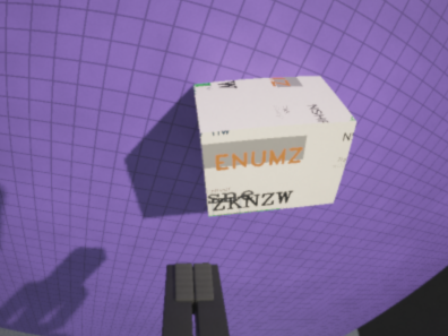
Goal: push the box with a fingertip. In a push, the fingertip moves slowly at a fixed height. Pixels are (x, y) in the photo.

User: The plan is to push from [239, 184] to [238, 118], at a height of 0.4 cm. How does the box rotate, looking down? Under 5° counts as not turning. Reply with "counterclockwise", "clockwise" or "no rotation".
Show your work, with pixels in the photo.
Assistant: In the photo, it goes mostly up.
The center of mass is at [267, 143]. Projected to the push's height, it's at [260, 124].
The push's line passes left of the center of mass.
Pushing up, left of the center of mass, turns it clockwise.
Answer: clockwise
